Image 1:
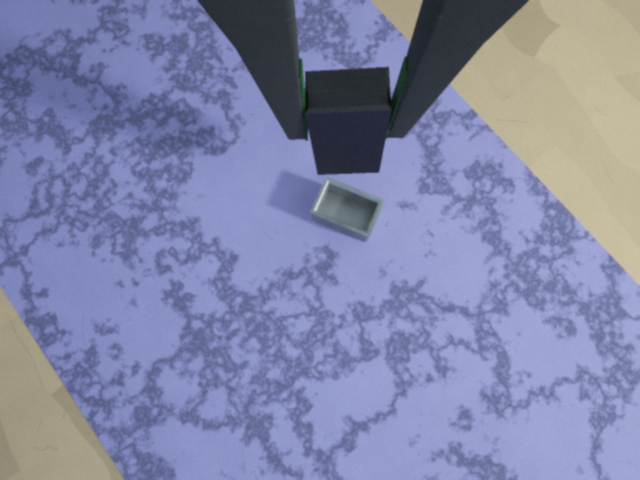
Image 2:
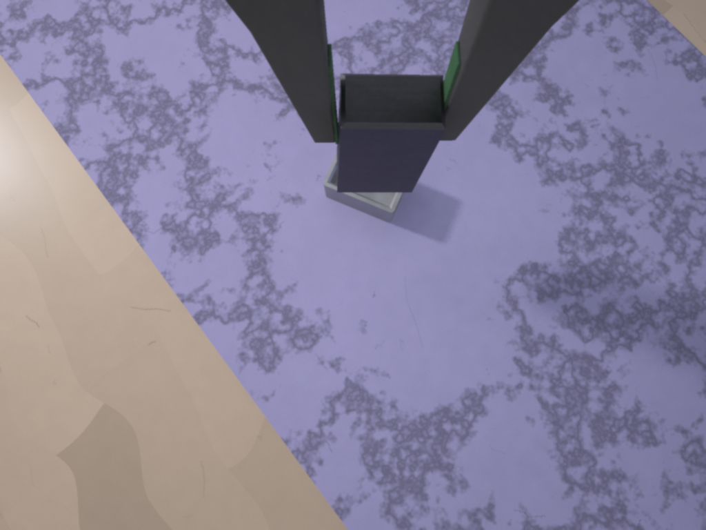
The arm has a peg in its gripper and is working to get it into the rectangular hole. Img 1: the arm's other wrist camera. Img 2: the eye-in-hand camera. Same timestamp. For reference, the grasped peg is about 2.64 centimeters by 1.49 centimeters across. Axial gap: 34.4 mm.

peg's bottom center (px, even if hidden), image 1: [347, 158]
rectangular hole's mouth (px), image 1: [347, 206]
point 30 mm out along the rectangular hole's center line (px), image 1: [351, 188]
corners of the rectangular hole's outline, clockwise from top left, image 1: [328, 182], [378, 202], [366, 231], [316, 210]
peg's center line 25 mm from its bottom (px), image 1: [347, 132]
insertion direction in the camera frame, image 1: [0.01, 0.18, 0.98]
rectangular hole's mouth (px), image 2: [367, 176]
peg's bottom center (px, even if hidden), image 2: [373, 173]
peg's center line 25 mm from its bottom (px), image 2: [381, 145]
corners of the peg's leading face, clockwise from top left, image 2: [340, 156], [406, 157], [407, 190], [340, 190]
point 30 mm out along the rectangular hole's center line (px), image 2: [368, 147]
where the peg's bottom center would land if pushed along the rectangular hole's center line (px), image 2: [371, 203]
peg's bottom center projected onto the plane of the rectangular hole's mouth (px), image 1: [344, 183]
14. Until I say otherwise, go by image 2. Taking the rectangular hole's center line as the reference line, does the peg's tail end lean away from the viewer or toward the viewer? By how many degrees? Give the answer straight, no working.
1° toward
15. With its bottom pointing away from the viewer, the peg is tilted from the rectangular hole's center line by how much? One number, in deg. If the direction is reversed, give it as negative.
1
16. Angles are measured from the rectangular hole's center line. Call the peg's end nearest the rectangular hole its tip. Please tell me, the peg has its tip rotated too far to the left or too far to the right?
Too far to the left.
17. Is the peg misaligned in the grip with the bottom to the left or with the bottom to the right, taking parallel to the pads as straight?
left
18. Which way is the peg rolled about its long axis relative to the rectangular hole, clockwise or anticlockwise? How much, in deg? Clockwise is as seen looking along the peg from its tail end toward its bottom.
24° anticlockwise
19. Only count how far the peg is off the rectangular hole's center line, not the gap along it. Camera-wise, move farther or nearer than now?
Farther
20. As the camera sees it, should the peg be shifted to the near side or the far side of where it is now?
the far side
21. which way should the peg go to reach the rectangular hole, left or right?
left
